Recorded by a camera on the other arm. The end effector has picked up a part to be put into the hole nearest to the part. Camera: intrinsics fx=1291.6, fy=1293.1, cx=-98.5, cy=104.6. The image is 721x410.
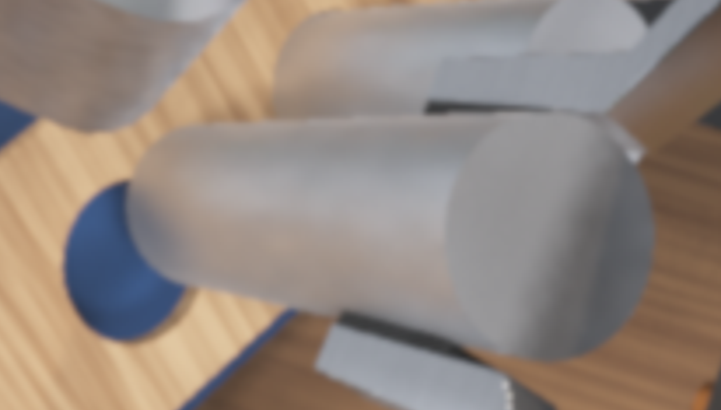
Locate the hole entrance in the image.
(135, 261)
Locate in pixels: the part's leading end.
(201, 204)
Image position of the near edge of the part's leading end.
(127, 191)
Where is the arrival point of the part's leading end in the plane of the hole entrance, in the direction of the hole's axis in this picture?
(194, 203)
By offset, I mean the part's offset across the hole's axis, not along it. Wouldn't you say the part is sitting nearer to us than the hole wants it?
No
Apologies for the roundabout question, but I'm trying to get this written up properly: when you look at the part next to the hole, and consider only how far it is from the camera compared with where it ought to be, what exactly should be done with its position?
Move it closer to the camera
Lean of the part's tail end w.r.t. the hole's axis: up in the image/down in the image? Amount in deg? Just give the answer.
up, 1 degree
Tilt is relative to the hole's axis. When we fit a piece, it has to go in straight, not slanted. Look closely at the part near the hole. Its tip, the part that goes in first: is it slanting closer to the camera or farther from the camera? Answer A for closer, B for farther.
B
